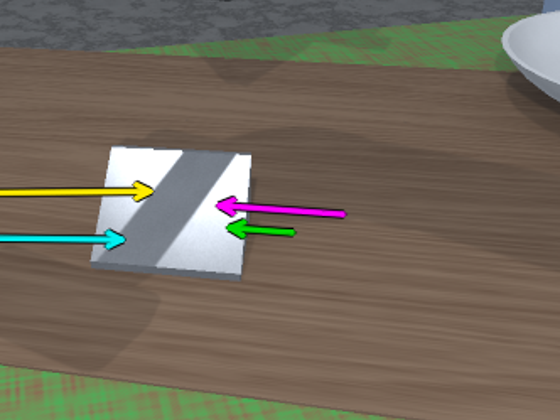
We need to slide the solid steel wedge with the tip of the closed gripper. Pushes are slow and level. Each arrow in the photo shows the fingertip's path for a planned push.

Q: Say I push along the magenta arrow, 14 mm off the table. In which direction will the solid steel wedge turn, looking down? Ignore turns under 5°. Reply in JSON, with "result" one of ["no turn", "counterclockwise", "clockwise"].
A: {"result": "no turn"}
